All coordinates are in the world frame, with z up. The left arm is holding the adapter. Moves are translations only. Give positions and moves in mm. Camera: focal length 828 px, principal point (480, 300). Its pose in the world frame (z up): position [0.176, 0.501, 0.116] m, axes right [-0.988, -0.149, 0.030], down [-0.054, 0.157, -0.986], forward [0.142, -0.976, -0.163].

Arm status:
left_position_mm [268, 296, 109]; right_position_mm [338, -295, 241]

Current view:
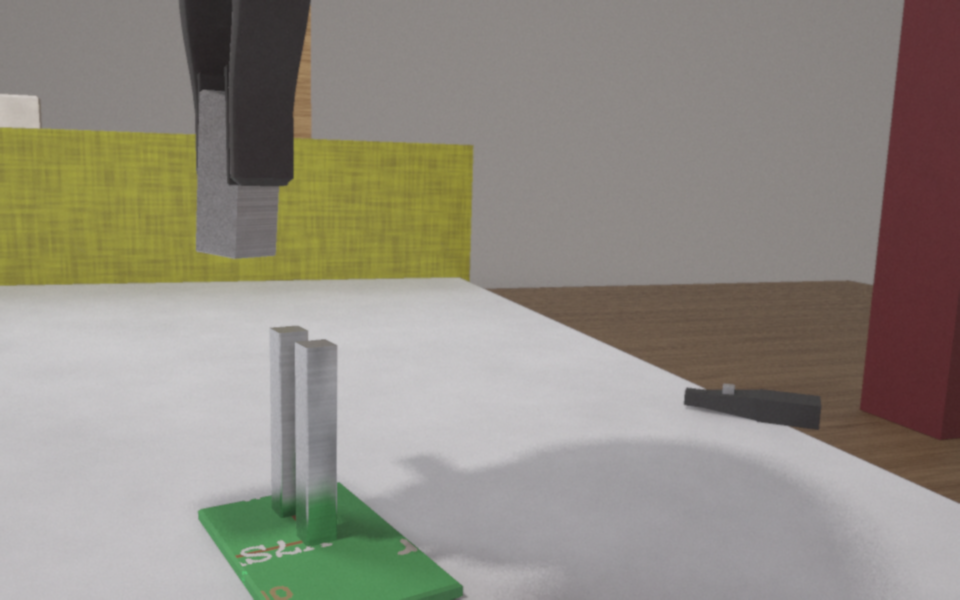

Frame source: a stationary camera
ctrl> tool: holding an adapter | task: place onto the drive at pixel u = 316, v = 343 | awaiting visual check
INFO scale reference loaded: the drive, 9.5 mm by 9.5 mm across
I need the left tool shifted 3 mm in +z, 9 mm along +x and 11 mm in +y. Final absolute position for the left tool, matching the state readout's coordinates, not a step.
[277, 307, 112]
